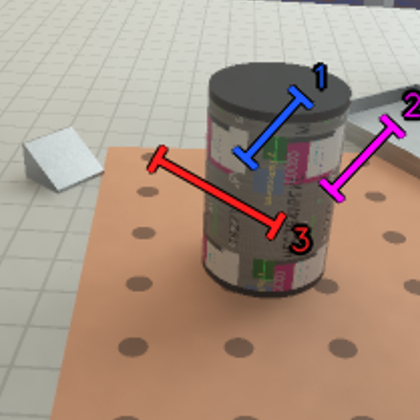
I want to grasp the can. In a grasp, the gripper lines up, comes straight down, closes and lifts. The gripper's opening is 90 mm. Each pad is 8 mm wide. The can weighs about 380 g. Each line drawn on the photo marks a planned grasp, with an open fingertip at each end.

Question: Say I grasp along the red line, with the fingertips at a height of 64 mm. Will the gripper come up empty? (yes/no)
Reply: yes
